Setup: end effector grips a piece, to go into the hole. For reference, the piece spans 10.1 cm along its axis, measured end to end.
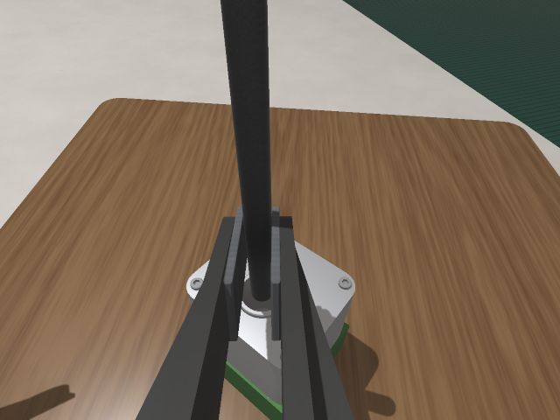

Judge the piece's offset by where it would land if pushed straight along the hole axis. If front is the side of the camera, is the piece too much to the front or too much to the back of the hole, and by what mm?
Too much to the front, 6 mm.
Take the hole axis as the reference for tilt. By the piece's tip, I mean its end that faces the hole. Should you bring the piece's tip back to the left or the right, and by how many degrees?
The left, 1.8°
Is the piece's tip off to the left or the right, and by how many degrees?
The right, 1.8°
